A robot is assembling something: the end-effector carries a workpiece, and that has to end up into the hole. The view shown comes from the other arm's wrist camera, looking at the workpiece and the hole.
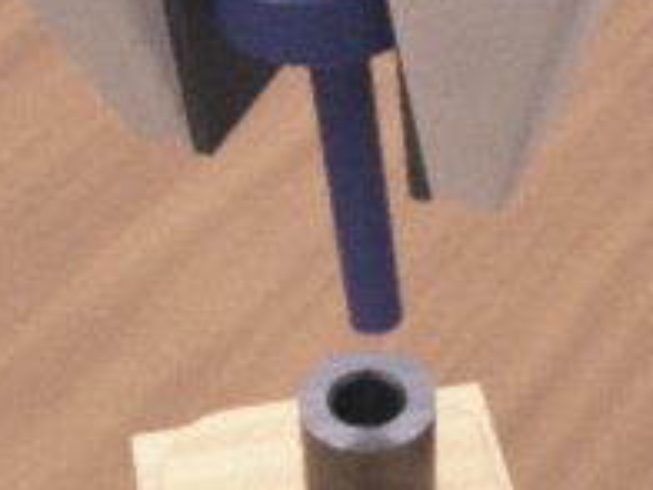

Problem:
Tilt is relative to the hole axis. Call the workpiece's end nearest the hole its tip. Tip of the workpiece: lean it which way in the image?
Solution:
Left
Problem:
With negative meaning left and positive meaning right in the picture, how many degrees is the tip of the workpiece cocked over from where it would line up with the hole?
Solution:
4.8°
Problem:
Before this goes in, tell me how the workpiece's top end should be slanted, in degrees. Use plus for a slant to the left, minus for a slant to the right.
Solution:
-4.8°
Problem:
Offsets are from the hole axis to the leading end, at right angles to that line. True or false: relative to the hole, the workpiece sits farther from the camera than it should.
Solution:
False
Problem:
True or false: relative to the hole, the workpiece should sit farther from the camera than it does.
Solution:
True
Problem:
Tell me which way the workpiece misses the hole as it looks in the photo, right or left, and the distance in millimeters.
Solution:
Right, 0.9 millimeters
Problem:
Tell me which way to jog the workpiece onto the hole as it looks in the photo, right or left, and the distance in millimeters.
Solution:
Left, 0.9 millimeters
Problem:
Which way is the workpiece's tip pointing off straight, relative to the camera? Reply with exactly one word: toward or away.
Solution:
toward
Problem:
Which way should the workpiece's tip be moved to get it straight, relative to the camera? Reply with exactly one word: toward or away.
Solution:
away
